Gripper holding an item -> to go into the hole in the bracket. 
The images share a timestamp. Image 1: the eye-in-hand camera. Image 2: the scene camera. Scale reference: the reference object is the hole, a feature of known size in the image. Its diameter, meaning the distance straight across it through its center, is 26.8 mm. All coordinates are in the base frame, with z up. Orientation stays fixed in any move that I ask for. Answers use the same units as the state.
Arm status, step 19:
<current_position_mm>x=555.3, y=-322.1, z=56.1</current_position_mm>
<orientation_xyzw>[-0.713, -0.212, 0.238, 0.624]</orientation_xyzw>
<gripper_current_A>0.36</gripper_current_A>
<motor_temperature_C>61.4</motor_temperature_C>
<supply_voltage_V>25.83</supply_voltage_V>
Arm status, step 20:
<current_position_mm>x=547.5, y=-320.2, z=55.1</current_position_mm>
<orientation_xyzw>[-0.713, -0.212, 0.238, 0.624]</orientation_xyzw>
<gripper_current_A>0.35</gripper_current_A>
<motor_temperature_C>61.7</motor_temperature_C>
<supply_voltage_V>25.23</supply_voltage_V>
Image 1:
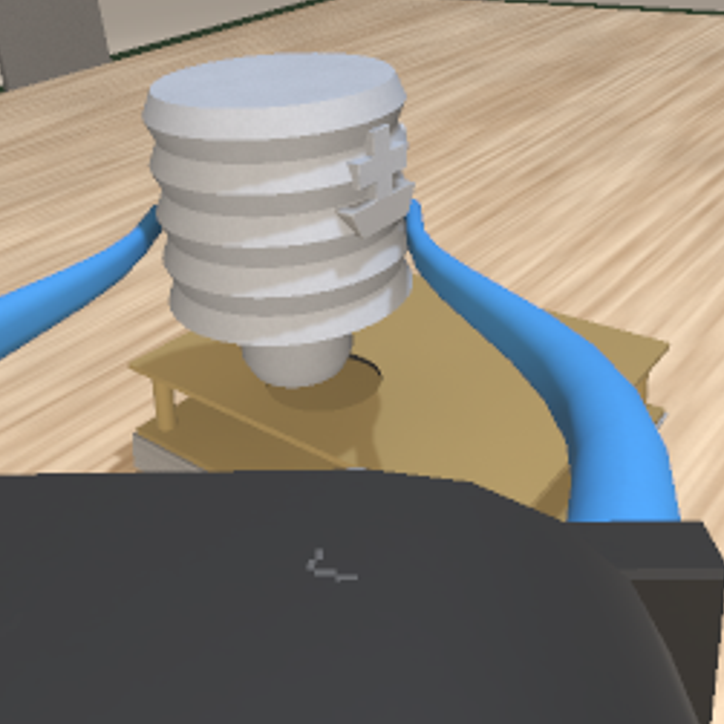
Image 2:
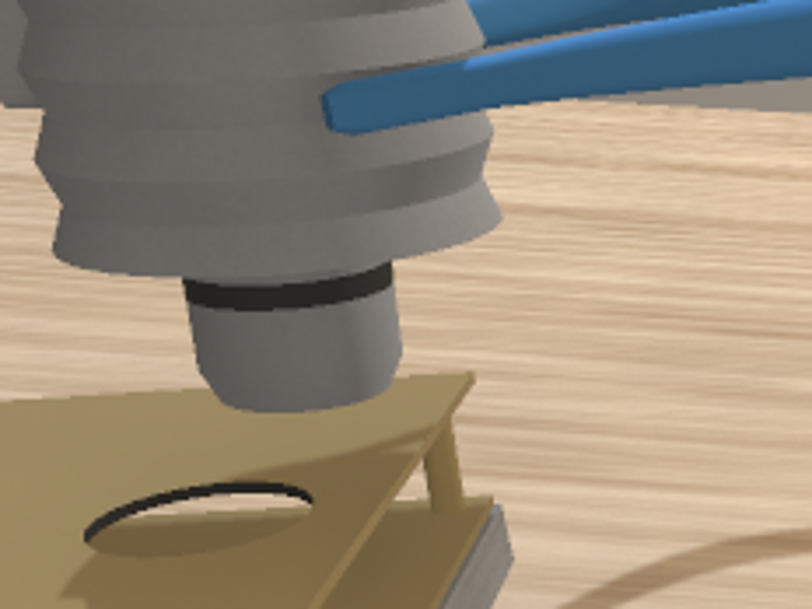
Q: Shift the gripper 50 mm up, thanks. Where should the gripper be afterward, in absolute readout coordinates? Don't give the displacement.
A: x=547.5, y=-320.2, z=105.1
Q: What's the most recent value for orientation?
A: [-0.713, -0.212, 0.238, 0.624]
